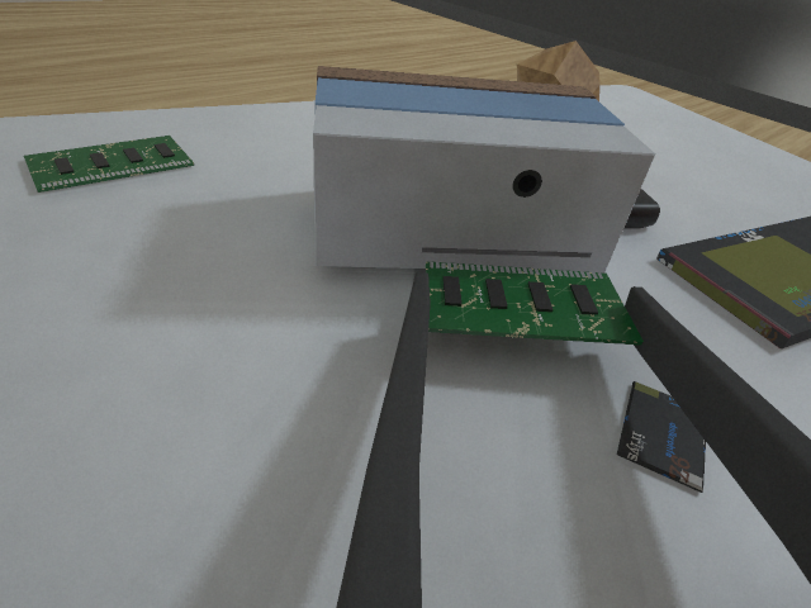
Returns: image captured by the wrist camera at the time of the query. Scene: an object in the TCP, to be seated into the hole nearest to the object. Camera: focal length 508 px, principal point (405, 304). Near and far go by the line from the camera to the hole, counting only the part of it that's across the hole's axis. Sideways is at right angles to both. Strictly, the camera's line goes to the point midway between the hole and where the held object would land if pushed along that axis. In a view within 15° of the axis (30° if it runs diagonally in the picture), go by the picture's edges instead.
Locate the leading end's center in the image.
(516, 268)

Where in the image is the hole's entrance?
(508, 252)

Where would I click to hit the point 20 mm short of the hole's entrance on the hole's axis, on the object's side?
(523, 286)

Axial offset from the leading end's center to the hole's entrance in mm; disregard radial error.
10.1 mm

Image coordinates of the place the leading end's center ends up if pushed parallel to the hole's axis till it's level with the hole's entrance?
(508, 252)

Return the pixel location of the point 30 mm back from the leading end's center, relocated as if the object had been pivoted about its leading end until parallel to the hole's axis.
(542, 327)

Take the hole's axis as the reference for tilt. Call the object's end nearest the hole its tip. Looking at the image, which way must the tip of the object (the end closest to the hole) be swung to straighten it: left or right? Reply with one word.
left

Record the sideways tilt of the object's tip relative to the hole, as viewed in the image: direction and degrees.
Right, 4°

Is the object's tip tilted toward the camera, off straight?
No.

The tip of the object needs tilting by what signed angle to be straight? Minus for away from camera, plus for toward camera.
+5°

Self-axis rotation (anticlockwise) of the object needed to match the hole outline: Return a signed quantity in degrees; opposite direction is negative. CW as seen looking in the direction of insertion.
-2
